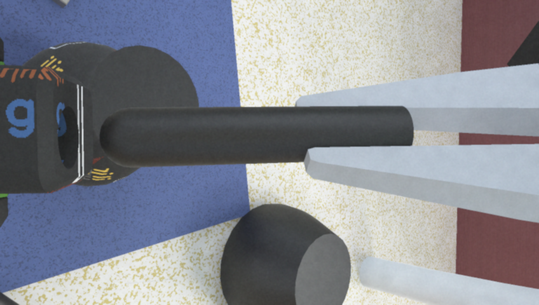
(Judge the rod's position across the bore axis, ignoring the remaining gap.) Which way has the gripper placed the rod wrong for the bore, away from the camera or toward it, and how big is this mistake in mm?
Toward the camera, 2.2 mm.
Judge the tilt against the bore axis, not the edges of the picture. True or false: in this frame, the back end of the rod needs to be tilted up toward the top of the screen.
False
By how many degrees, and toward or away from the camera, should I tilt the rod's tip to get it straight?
2 degrees, toward the camera.
